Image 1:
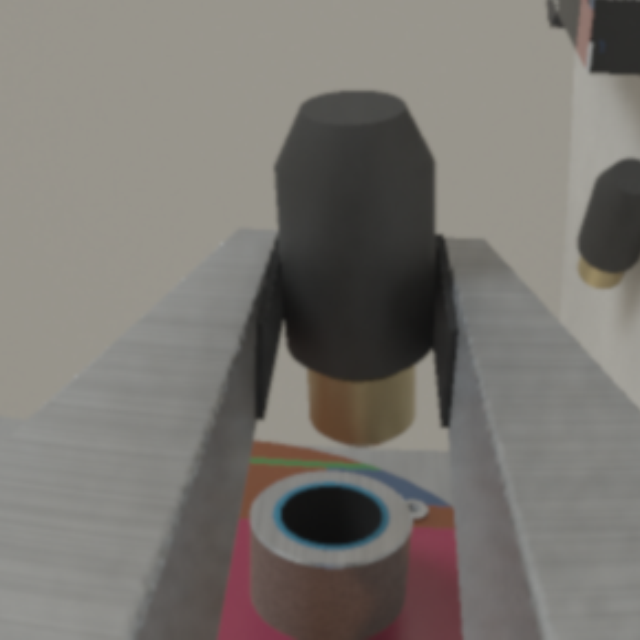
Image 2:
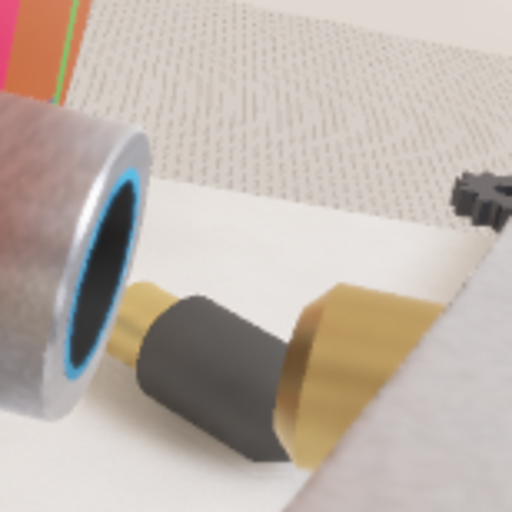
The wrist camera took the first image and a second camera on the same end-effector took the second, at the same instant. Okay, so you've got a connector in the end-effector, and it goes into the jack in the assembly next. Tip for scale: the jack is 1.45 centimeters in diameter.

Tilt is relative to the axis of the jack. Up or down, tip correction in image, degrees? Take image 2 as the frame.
Up 2°
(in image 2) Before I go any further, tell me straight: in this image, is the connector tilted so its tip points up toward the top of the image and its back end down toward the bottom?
No
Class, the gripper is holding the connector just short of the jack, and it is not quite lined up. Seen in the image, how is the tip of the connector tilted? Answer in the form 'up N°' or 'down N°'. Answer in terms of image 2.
down 2°
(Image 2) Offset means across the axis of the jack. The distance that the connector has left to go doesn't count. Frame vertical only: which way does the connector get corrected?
Toward the top
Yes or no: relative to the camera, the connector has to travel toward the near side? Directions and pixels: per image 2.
Yes
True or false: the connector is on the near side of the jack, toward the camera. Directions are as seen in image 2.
False
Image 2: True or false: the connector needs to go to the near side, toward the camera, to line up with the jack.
True
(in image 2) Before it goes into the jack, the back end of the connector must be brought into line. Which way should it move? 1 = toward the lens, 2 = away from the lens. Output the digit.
2
